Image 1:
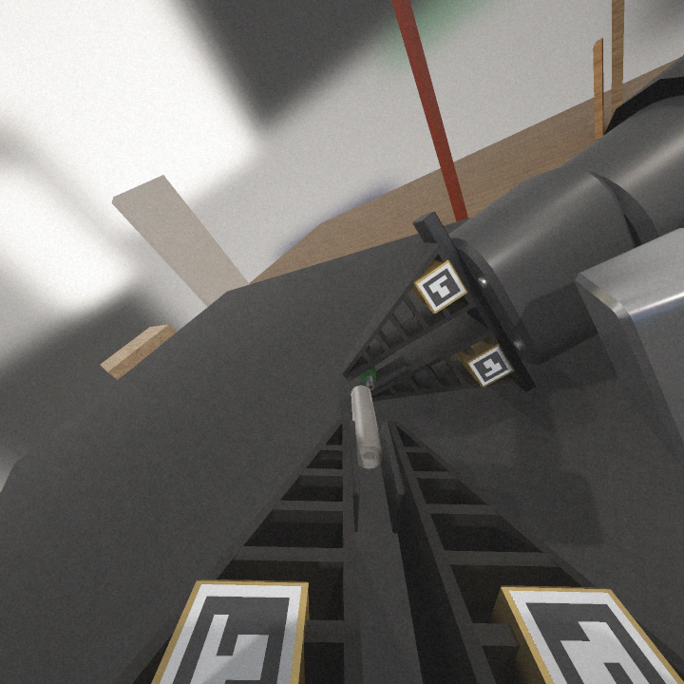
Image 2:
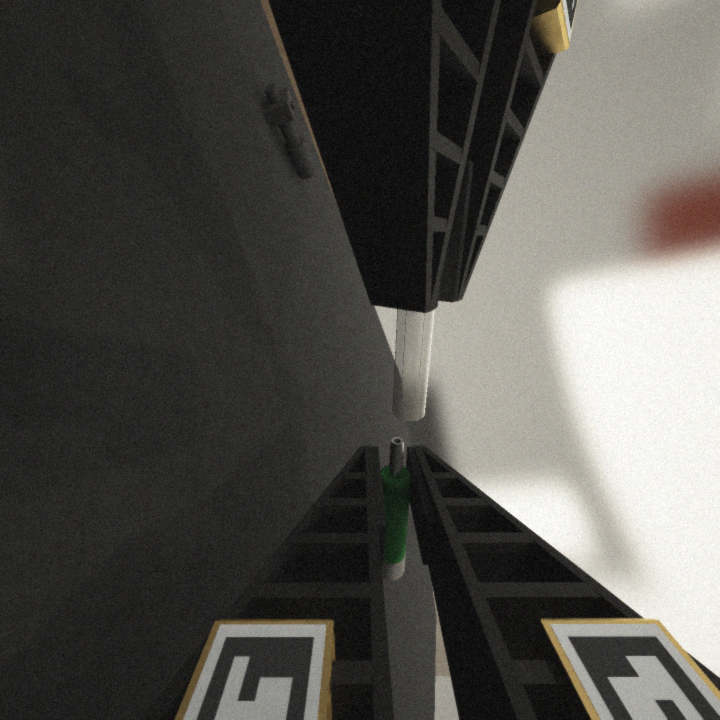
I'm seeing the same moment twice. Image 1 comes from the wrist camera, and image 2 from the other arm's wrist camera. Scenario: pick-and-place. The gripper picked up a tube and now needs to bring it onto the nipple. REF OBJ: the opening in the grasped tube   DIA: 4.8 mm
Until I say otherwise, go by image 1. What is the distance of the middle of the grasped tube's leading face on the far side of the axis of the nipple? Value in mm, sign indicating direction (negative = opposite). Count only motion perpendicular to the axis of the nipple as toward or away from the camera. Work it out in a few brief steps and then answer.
Image 1: leading end at (360, 393), nipple at (370, 387)
Image 2: leading end at (408, 412), nipple at (397, 440)
Let g be the gap along the axis, d the offset away from image 1's camera, and s the offset to the right in image 1
s ≈ -5.3 mm
In image 1 it looks 2.1 mm out along the axis: 0.49 g + 0.87 d + 0.03 s = 2.1
In image 2 it looks 8.3 mm out along the axis: 0.8 g + 0.18 d - 0.57 s = 8.3
Solving: g = 6.9 mm, d = -1.3 mm
So: -1.3
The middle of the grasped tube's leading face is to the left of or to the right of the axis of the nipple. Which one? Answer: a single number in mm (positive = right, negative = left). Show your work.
Leading end at (360, 393), nipple at (370, 387)
Gap along the axis ≈ 6.9 mm
Pushed straight on, it lands at (360, 386)
Its miss has a component of 10.5 px left
Scale that way ≈ 1.97 px/mm
Offset = 10.5 / 1.97 = 5.3 mm
So: -5.3
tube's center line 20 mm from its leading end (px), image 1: (364, 418)
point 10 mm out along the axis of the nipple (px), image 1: (372, 397)
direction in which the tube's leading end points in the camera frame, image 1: [0.00, -0.32, 0.95]
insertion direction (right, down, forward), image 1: [0.00, -0.32, 0.95]
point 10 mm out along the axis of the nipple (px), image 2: (399, 411)
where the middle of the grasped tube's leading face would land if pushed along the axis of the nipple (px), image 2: (406, 432)
